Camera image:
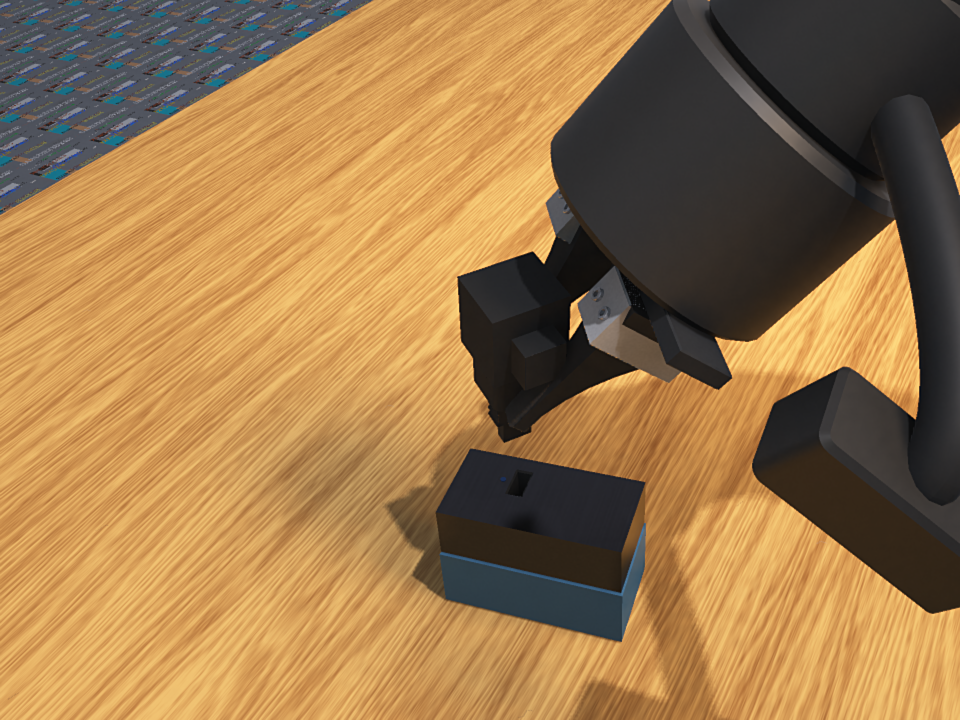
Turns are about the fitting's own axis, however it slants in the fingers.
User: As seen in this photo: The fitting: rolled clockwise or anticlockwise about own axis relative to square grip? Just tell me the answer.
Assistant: Anticlockwise
